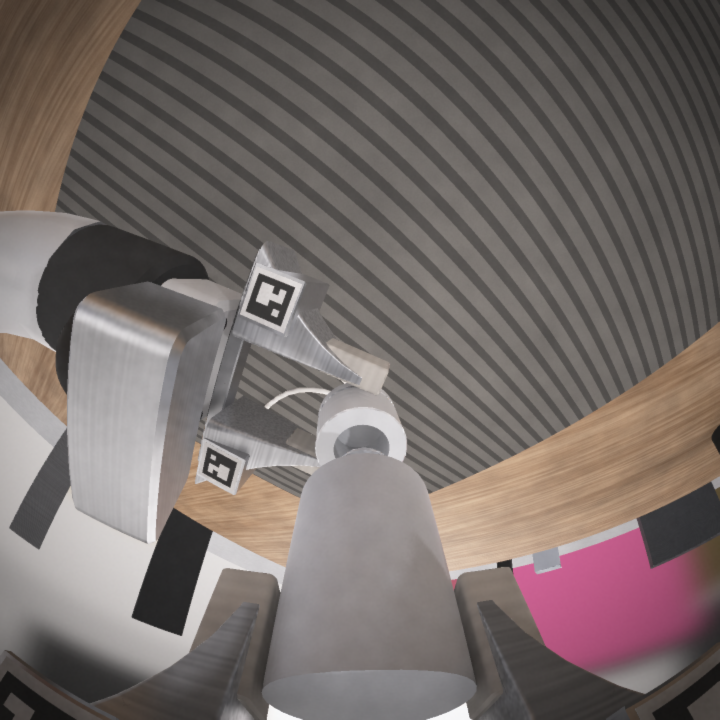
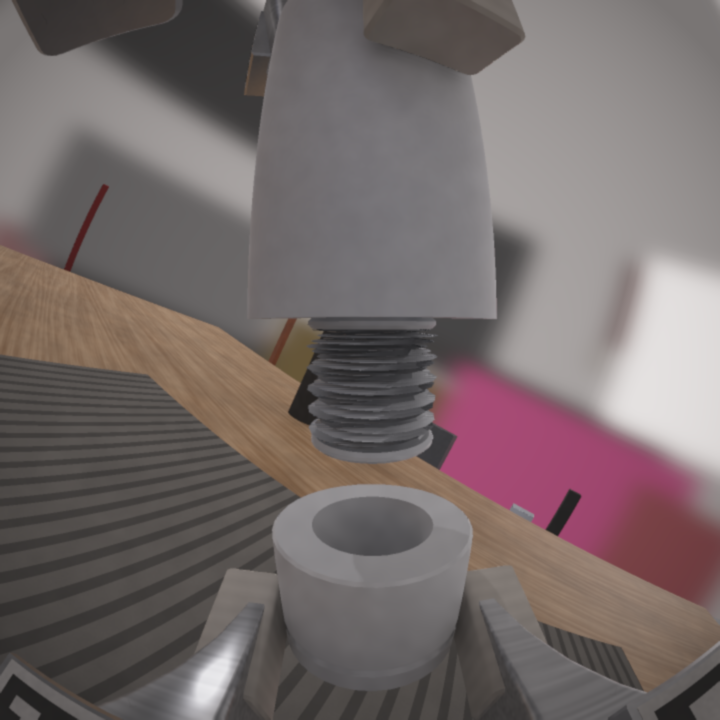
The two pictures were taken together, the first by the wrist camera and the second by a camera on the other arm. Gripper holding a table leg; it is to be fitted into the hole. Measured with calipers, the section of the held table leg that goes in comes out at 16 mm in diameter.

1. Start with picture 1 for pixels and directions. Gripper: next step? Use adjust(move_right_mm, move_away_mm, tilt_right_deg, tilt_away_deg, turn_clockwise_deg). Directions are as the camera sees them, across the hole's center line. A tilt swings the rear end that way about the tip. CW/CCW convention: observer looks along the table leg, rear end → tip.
adjust(0.3, 0.5, 4, 2, 0)
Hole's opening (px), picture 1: (361, 449)
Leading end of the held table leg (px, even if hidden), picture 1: (363, 471)
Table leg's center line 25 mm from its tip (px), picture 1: (365, 535)
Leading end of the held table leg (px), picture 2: (371, 440)
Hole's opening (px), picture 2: (372, 521)
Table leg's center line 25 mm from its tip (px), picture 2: (371, 240)
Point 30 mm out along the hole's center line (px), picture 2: (374, 301)
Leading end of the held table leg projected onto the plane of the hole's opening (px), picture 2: (370, 523)
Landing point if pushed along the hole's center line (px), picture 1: (360, 448)
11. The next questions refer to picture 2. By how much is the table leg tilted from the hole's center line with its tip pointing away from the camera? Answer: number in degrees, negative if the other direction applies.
4.2
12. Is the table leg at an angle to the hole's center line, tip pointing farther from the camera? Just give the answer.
Yes
